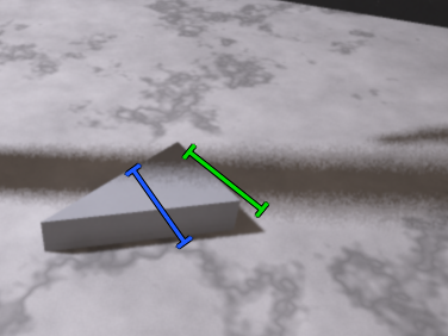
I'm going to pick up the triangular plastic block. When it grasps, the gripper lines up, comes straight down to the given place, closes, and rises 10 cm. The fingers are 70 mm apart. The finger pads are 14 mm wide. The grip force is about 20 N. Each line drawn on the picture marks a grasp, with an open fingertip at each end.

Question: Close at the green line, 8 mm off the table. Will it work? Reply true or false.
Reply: false
